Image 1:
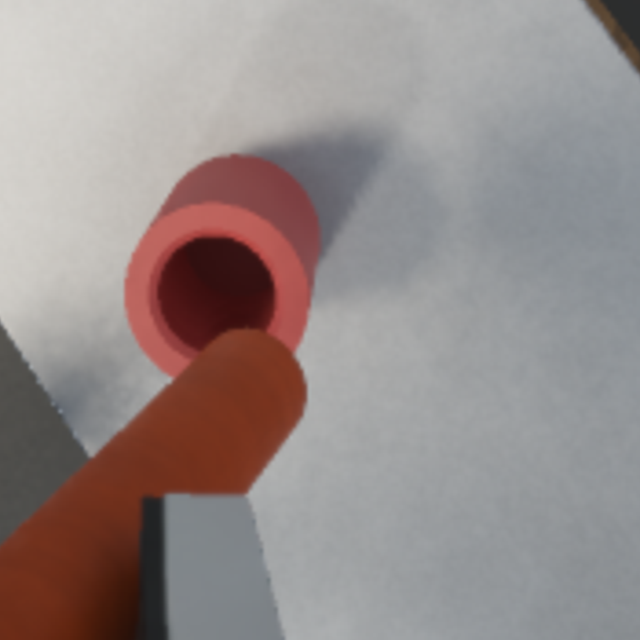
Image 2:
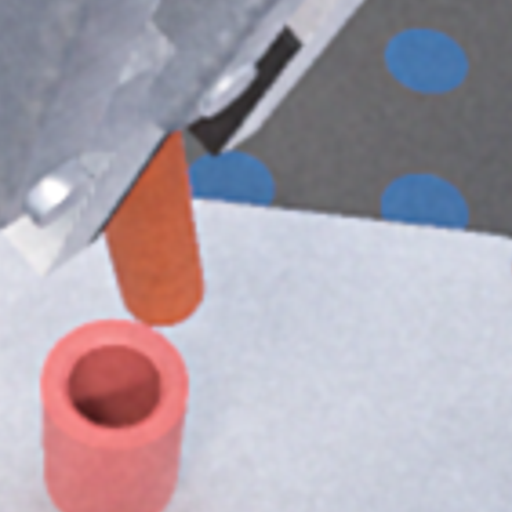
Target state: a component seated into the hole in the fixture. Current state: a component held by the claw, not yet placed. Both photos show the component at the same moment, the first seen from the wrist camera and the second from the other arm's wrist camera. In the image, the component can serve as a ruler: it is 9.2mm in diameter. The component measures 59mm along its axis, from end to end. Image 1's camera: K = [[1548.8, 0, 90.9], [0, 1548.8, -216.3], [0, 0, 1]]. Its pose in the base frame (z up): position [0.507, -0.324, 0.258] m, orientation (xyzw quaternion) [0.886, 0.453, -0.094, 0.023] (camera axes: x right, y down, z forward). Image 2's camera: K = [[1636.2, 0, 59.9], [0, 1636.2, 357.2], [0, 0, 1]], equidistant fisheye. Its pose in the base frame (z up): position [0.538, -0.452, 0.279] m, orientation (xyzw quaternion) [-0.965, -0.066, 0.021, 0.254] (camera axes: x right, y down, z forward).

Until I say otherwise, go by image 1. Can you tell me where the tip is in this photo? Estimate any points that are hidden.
[253, 383]
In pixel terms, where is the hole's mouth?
[215, 297]
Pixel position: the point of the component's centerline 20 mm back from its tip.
[173, 474]
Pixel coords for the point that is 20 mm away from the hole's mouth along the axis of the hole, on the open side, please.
[188, 368]
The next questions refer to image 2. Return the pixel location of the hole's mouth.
[114, 382]
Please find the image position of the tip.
[162, 290]
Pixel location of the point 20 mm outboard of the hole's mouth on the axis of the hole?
[118, 291]
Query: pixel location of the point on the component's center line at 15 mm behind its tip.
[149, 230]
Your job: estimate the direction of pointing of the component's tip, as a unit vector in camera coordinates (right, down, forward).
[0.14, 0.36, 0.92]
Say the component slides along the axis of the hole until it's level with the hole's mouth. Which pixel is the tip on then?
[156, 365]
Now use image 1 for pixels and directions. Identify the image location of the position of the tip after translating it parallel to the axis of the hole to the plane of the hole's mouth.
[269, 322]
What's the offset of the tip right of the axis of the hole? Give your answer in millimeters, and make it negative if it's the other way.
+5
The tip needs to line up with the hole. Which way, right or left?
left
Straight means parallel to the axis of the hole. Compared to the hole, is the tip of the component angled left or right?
Right.
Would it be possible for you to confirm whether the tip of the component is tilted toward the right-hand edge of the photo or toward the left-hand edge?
It is tilted toward the right-hand edge.
